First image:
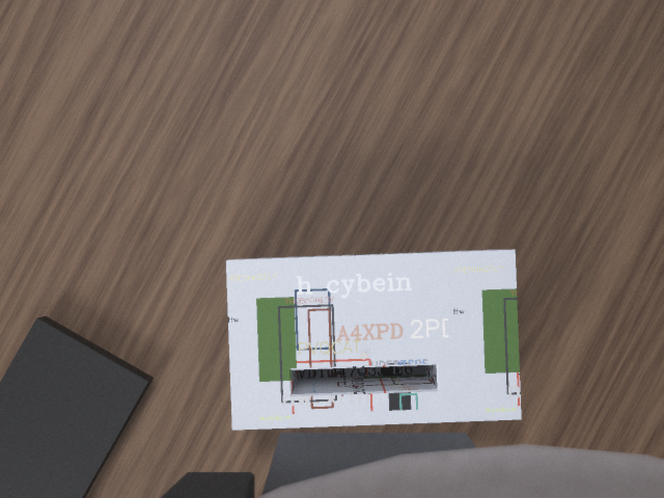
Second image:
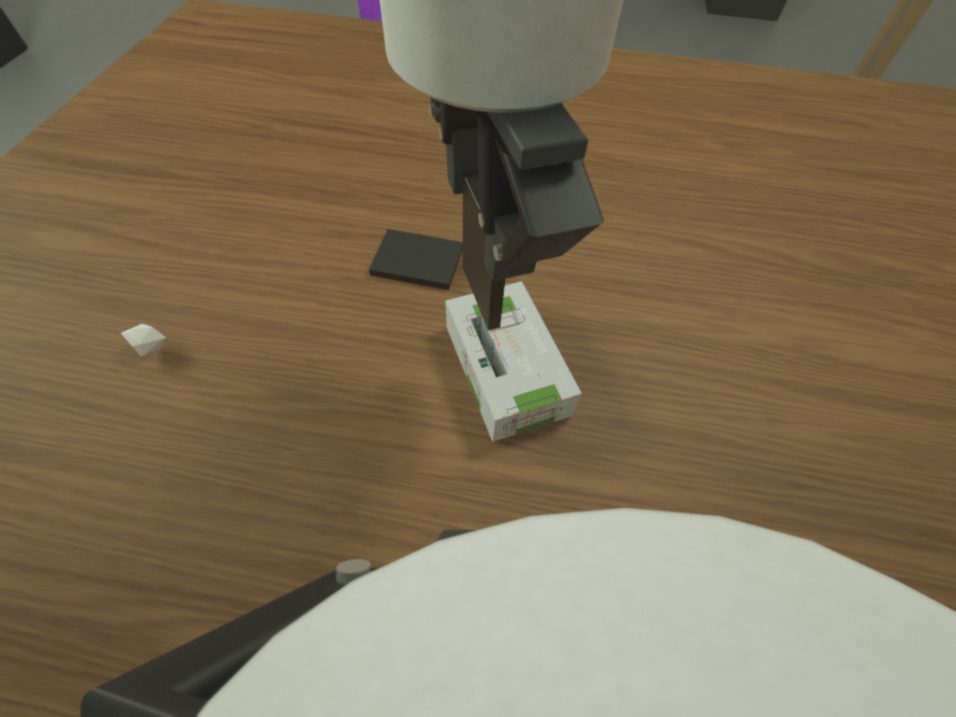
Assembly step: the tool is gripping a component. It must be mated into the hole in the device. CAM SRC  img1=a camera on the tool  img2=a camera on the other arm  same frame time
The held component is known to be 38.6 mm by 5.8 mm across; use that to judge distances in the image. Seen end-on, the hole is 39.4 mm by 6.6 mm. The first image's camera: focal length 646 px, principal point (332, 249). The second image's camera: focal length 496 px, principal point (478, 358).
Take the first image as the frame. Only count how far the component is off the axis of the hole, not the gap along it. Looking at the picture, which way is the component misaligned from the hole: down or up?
Down
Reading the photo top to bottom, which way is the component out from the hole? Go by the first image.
Toward the bottom
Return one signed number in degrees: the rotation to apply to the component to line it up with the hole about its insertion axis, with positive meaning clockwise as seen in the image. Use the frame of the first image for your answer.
-2.1
